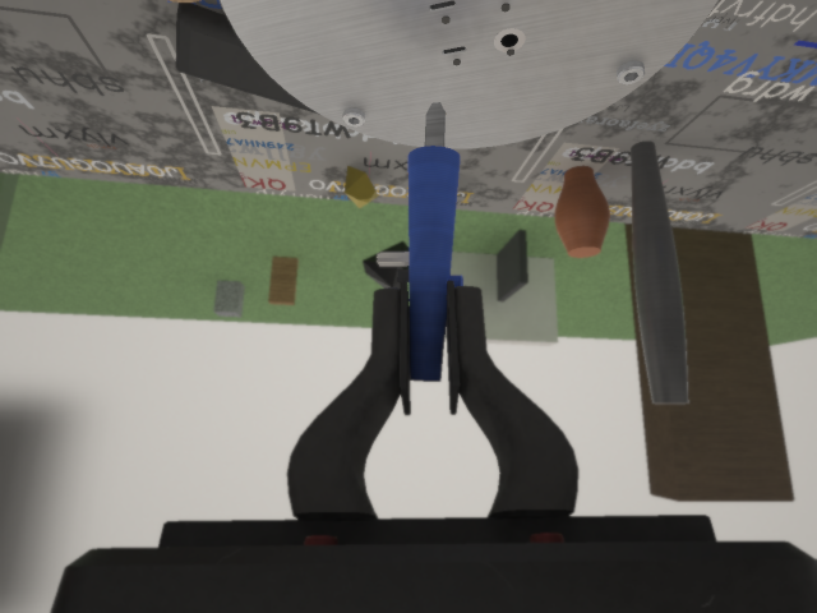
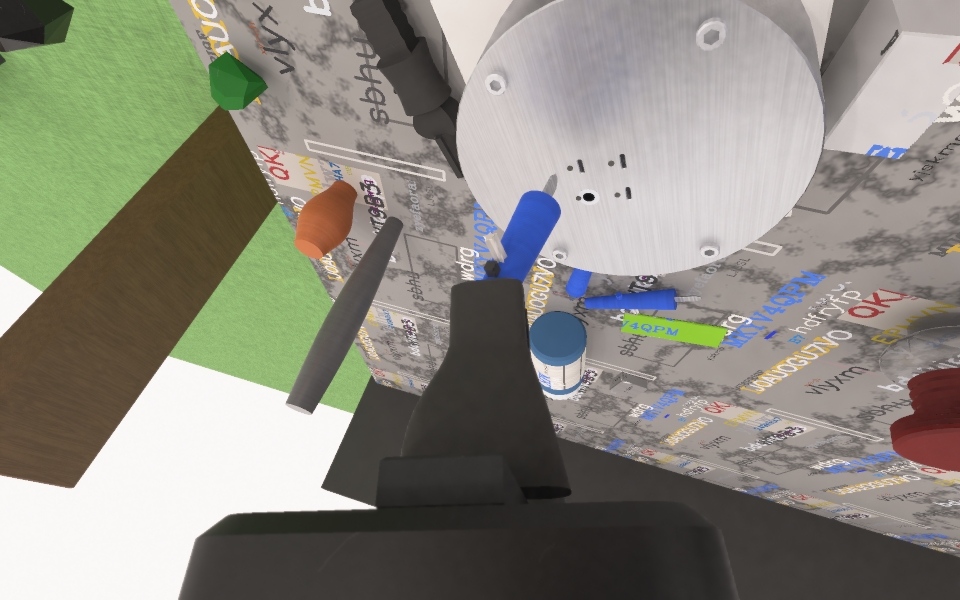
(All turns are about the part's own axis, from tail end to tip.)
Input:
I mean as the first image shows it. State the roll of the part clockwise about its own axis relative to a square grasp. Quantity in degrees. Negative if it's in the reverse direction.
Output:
-15

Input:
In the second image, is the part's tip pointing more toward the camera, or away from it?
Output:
Away

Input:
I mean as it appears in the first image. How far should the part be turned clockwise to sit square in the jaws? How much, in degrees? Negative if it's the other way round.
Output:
+15

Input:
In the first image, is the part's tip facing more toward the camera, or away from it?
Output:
Away
